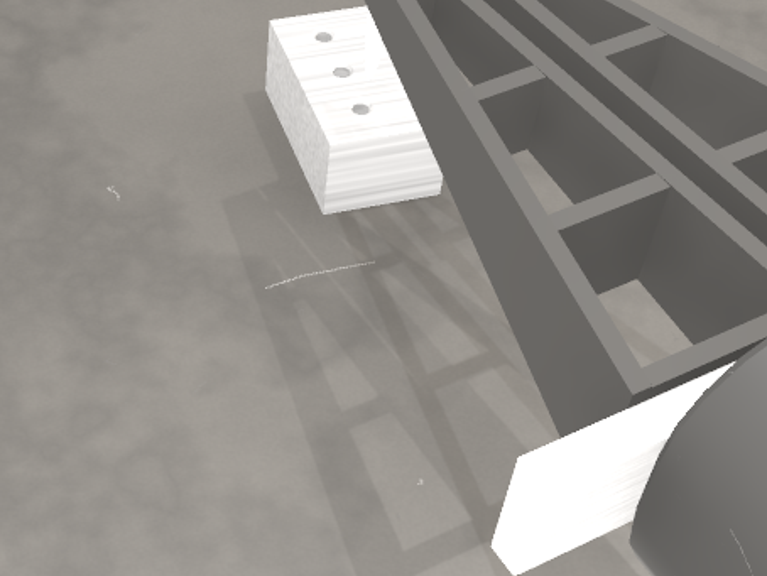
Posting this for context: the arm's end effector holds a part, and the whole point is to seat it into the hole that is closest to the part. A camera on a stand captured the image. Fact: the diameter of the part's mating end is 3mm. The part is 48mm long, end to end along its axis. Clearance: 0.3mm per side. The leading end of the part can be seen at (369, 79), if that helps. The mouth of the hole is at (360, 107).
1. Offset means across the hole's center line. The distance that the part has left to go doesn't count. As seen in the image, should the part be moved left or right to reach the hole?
Left
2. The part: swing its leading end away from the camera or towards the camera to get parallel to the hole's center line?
Towards
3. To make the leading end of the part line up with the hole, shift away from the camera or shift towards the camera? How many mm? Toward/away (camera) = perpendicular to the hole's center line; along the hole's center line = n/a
Towards, 0.4 mm
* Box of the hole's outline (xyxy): [352, 101, 369, 112]
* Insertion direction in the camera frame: [-0.03, 0.64, 0.77]
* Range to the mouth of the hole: 31.8 cm
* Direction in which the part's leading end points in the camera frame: [-0.01, 0.58, 0.81]
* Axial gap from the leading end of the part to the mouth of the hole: 6.6 mm
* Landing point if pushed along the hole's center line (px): (366, 106)
